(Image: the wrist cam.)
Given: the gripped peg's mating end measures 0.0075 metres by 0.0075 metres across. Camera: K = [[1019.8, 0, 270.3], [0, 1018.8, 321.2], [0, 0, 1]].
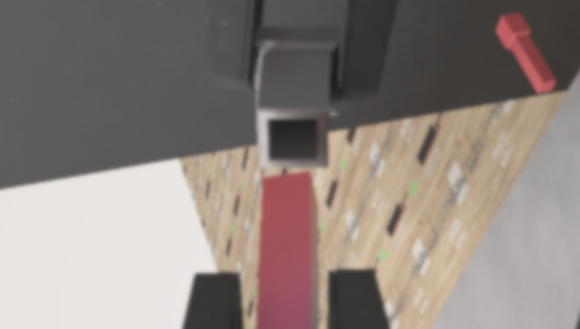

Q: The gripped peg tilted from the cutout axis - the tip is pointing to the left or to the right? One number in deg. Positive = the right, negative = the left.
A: -2
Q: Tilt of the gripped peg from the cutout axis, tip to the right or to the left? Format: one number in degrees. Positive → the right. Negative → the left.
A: -2
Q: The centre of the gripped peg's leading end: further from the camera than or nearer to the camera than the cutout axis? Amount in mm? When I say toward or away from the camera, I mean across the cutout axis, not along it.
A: Further, 4 mm
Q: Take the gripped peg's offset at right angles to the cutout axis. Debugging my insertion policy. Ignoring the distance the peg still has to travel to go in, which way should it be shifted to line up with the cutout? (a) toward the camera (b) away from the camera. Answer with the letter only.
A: a
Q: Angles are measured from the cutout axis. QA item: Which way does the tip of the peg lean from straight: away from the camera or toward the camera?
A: The tip leans 4° toward the camera.
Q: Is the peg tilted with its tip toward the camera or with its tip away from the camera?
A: It's tilted 4° with its tip toward the camera.
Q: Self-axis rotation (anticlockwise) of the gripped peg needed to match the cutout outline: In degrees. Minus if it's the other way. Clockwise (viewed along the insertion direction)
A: -9
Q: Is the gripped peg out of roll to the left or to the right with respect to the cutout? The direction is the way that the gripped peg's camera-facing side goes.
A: Left
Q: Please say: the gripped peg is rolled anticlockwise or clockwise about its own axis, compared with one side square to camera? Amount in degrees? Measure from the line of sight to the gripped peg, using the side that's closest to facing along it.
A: Anticlockwise, 11 degrees
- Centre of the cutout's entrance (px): (293, 140)
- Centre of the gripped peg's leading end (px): (290, 191)
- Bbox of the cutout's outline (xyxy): [267, 119, 317, 160]
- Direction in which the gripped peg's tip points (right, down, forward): [0.02, -0.76, 0.65]
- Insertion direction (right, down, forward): [0.05, -0.71, 0.70]
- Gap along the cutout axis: 8 mm
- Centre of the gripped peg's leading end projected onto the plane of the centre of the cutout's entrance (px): (292, 159)
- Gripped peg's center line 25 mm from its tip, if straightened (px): (283, 303)
